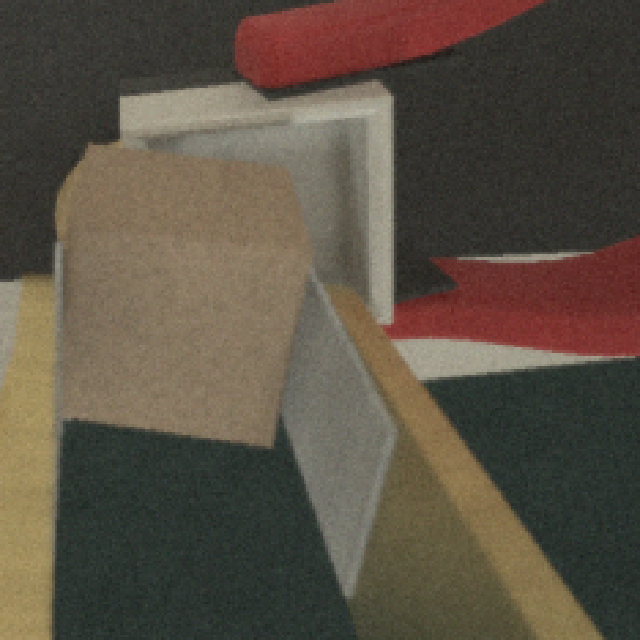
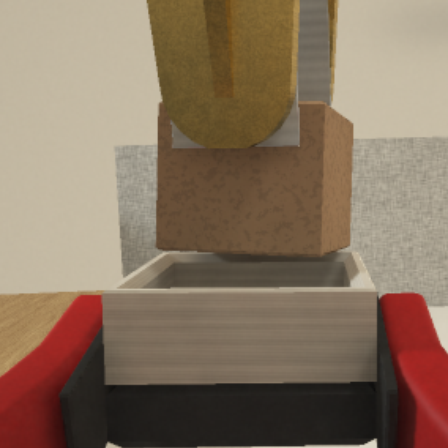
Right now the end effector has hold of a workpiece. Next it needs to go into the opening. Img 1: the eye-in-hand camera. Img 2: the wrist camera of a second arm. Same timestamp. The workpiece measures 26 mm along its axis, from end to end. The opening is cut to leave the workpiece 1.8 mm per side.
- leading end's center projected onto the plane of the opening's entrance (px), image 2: (261, 256)

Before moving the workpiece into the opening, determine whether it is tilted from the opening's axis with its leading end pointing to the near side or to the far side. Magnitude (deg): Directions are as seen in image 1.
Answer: far side, 2°
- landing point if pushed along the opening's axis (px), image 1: (174, 236)
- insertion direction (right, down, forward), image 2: [0.00, 0.99, 0.11]
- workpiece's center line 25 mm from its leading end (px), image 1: (173, 337)

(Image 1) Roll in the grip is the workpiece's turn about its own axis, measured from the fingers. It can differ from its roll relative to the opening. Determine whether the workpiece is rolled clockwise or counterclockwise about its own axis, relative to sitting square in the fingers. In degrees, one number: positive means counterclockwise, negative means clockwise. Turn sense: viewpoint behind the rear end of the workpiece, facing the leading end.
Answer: -1

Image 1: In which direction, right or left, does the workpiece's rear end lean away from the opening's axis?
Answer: left
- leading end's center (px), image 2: (261, 248)
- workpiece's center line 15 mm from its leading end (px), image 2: (263, 169)

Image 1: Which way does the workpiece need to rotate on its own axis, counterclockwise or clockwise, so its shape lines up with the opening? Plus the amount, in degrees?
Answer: counterclockwise, 13°

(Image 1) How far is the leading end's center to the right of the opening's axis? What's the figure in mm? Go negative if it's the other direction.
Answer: -13.4
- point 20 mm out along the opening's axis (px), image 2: (250, 149)
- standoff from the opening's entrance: 1.4 mm
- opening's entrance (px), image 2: (251, 267)
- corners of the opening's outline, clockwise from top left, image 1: (144, 145), (370, 119), (373, 310), (167, 329)
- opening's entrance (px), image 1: (263, 230)
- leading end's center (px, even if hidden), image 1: (174, 241)
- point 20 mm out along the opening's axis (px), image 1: (288, 305)

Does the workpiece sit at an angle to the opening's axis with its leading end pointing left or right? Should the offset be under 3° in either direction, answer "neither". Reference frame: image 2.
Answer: neither

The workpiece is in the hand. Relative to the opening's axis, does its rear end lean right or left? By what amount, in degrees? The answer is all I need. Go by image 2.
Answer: right, 2°
